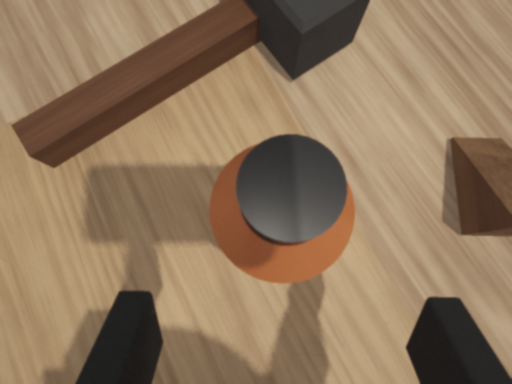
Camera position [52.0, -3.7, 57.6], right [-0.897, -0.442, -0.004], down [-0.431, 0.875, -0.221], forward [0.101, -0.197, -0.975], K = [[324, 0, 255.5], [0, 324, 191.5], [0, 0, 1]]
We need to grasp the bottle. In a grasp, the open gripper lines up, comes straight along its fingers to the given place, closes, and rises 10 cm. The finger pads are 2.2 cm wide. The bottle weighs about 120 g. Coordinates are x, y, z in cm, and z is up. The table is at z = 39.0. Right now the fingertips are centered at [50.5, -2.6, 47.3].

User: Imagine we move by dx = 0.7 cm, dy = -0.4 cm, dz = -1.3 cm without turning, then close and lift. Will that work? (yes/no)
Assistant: no

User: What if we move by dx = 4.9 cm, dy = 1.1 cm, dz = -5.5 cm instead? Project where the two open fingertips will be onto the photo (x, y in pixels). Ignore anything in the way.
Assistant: [91, 273] and [253, 276]

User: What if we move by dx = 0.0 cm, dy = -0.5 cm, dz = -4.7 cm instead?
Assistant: [196, 290] and [367, 293]

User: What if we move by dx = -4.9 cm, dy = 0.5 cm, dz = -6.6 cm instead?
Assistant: [283, 354] and [443, 357]

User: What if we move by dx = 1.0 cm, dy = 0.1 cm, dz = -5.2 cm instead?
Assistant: [172, 293] and [339, 296]
